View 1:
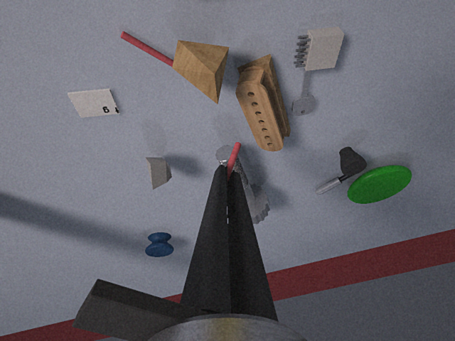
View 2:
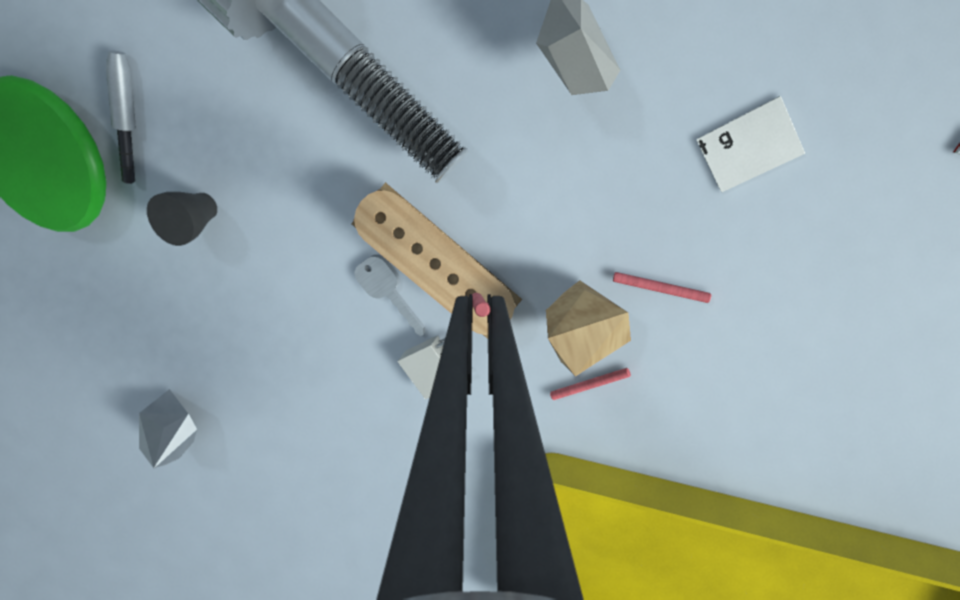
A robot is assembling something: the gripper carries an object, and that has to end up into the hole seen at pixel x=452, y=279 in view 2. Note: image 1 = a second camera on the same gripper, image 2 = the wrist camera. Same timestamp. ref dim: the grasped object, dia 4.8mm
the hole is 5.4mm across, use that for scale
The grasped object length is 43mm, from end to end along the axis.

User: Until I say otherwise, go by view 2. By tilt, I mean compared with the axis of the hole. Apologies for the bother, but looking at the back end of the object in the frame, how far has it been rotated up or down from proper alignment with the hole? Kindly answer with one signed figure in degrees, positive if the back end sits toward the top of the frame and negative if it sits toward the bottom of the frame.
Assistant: +1.5°
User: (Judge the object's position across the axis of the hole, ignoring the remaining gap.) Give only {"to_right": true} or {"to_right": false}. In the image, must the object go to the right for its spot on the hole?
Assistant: {"to_right": false}
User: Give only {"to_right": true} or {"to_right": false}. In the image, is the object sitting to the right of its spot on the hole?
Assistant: {"to_right": true}
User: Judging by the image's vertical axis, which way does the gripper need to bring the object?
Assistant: Up
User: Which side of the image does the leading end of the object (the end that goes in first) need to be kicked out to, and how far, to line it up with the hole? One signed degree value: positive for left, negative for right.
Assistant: -1.7°
